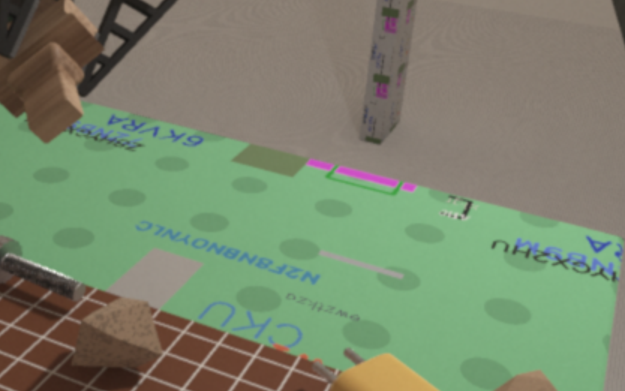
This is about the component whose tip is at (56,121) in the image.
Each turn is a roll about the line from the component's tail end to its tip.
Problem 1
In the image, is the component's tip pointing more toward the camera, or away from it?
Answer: Toward
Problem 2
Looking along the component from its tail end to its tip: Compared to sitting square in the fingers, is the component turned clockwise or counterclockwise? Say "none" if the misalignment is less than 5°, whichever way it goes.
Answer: Counterclockwise
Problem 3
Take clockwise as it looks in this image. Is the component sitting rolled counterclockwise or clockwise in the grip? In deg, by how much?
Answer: 18° clockwise
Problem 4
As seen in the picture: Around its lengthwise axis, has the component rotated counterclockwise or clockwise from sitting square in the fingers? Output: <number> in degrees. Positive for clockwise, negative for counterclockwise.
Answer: 18
